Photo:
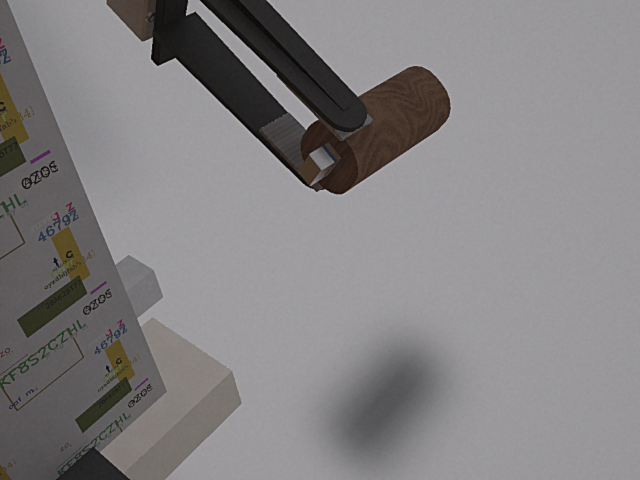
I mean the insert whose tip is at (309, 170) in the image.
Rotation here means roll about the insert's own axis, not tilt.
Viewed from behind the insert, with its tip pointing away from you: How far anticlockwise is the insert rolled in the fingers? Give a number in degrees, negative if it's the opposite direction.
8.0

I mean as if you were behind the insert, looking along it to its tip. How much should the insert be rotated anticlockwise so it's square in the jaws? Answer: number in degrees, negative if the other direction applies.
-8.0

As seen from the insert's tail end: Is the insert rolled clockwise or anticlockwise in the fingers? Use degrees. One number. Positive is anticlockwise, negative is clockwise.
8.0
